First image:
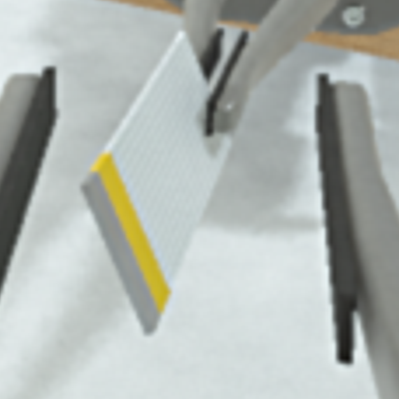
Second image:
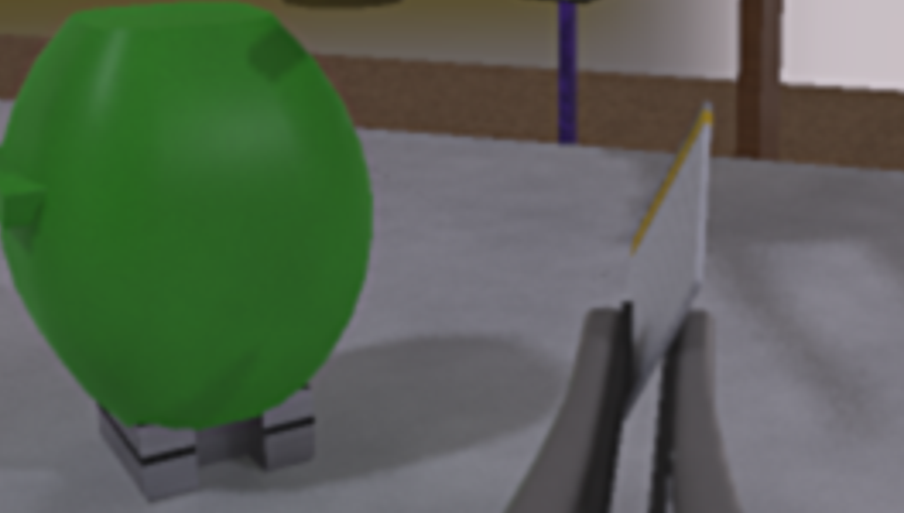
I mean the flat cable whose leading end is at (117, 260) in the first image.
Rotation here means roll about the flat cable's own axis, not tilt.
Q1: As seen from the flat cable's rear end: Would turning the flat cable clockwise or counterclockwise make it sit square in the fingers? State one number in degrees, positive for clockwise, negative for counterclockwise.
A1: -27

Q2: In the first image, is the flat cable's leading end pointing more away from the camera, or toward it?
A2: toward

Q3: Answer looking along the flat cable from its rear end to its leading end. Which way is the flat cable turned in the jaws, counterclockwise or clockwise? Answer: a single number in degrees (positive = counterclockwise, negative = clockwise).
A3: -27
